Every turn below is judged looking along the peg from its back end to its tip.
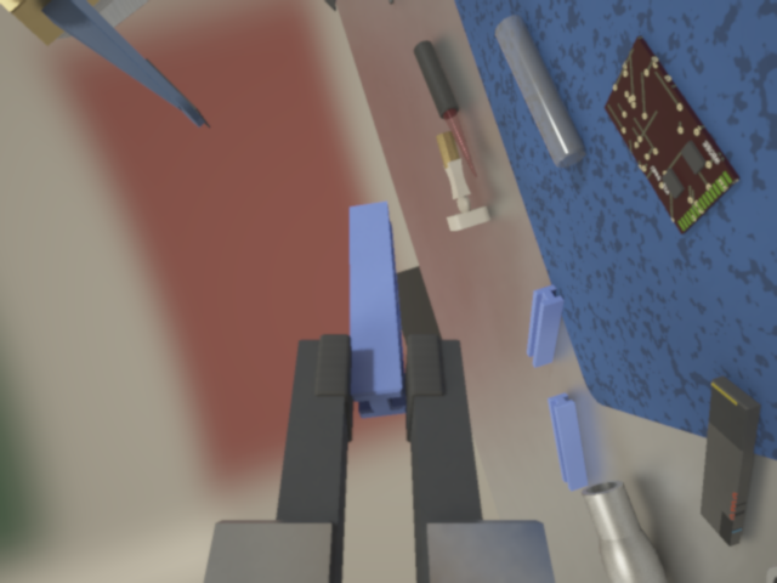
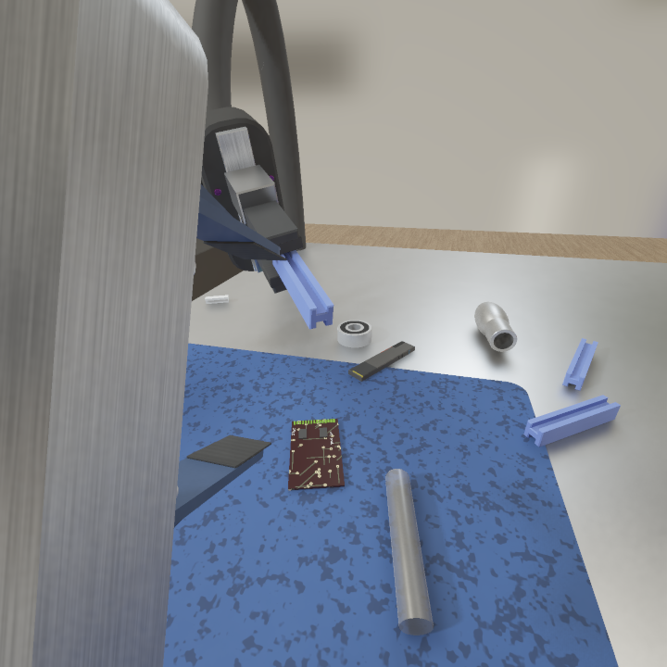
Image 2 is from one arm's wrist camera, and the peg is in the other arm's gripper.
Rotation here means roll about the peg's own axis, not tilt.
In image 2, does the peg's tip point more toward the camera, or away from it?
toward
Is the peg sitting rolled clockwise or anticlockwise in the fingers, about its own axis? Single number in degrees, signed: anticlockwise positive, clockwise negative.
+9.7
